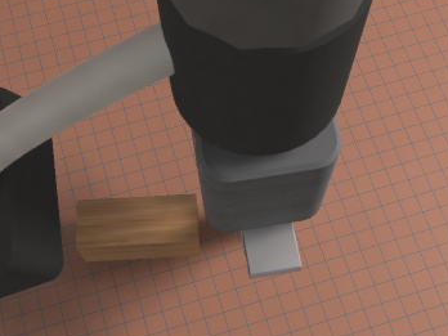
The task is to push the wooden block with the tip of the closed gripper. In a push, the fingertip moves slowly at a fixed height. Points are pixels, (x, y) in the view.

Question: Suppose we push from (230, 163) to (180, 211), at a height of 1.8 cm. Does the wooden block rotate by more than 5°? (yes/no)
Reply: yes
